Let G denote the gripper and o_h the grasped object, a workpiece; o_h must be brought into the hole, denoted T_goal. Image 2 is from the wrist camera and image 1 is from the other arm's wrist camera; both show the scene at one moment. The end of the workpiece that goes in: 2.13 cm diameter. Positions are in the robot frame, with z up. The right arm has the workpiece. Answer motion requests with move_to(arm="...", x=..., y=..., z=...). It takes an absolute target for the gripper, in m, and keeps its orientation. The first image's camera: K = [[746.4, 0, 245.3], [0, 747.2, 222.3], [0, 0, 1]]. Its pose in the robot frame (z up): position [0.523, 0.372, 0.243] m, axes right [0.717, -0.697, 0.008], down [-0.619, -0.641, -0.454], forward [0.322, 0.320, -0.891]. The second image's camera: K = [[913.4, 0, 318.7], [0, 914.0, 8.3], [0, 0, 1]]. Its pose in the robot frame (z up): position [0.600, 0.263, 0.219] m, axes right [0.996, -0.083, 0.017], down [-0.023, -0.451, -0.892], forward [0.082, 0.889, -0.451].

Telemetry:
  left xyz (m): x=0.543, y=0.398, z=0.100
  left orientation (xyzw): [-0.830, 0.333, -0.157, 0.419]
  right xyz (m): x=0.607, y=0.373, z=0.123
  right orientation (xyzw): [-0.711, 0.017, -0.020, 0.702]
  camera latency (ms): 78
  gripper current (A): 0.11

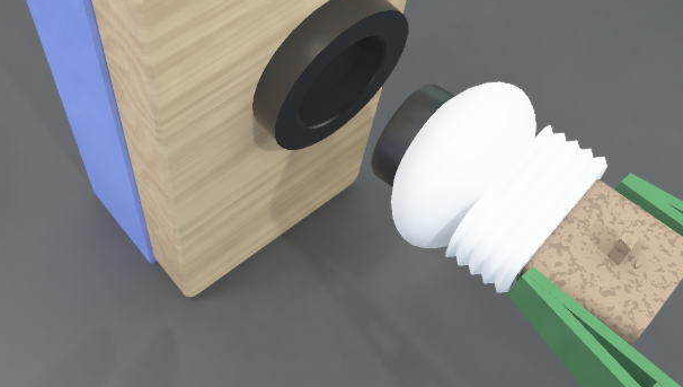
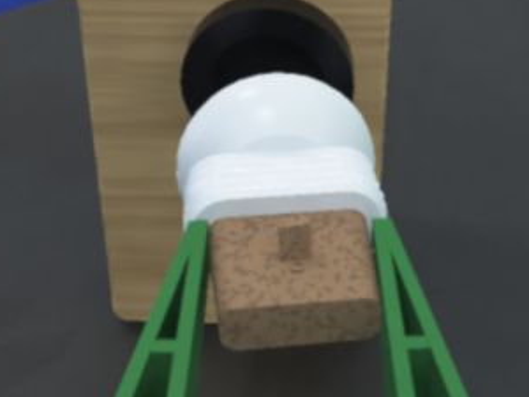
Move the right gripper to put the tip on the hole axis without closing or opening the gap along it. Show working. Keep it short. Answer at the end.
Now at x=0.607, y=0.373, z=0.123
Move by x=-0.002, y=0.000, z=-0.001
x: 0.607 - 0.002 = 0.605
y: 0.373 + 0.000 = 0.373
z: 0.123 - 0.001 = 0.122
Final answer: move_to(arm="right", x=0.605, y=0.373, z=0.122)

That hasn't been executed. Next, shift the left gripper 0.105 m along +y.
move_to(arm="left", x=0.543, y=0.503, z=0.100)
